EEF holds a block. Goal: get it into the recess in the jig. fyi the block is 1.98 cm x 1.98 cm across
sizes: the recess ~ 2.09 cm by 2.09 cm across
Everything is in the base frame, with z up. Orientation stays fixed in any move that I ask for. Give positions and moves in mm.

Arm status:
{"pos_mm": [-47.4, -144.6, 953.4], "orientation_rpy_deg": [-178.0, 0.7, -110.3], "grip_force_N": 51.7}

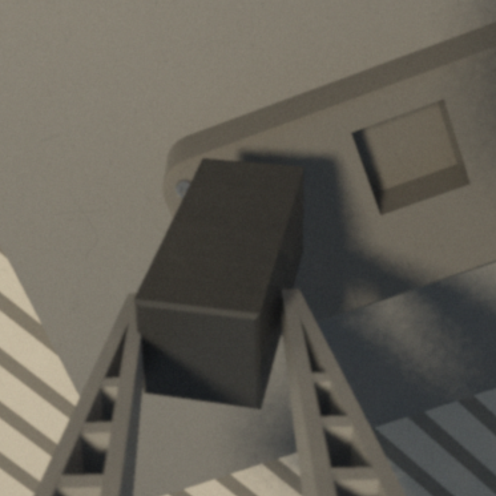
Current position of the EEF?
[-47.4, -144.6, 953.4]
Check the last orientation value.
[-178.0, 0.7, -110.3]
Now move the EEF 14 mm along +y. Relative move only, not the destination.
[0.0, 14.0, 0.0]
